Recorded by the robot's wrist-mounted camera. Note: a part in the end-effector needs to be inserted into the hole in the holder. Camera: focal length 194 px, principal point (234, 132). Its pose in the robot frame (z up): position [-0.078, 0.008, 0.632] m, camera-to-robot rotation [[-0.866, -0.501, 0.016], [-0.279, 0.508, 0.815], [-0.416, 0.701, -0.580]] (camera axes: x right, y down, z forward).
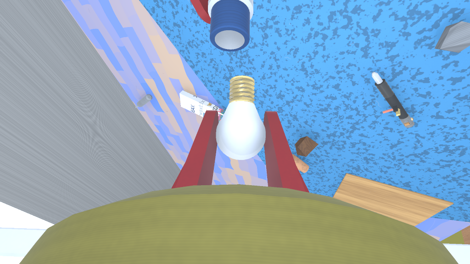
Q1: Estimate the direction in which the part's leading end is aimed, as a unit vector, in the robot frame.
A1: [0.47, -0.37, -0.80]
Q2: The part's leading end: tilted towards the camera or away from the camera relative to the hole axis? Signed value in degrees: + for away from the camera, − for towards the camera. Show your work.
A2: If it were straight, the part would be seen about 65° from end-on
It's seen about 65° from end-on
Its back end leans 65 - 65 = 0°
Answer: 0
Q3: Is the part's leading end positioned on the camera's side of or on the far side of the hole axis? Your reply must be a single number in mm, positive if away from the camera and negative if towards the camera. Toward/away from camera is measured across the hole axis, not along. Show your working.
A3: Leading end at (242, 80), hole at (229, 40)
Gap along the axis ≈ 15.4 mm
Pushed straight in, it lands at (242, 51)
Its miss has a component of 10.1 px away from the camera
Scale that way ≈ 1.32 px/mm
Offset = 10.1 / 1.32 = 7.7 mm
Answer: 7.7
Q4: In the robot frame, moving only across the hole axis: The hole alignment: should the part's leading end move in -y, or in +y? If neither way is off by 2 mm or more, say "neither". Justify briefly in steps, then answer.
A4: Move right ≈ -6.2 mm, along [-0.88, -0.26, -0.40]
Move away from the camera ≈ -7.7 mm, along [-0.06, 0.89, -0.44]
y: -6.2 × -0.26 + -7.7 × 0.89 = -5.2 mm
Answer: -y
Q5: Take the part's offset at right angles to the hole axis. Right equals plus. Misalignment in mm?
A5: 6.2 mm
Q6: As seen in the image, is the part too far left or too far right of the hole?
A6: Too far right
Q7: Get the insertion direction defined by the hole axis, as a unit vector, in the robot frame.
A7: [0.47, -0.36, -0.80]
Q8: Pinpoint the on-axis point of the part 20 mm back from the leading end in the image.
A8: (241, 122)
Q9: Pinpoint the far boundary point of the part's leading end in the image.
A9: (241, 85)
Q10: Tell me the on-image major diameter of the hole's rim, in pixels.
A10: 30
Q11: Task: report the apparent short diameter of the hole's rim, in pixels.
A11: 19
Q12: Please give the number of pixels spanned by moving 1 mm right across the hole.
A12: 2.2
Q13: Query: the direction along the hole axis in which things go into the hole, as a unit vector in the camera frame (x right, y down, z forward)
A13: [0.03, -0.98, 0.17]
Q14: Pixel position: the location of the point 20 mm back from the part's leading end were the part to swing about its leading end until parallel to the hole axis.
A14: (241, 122)
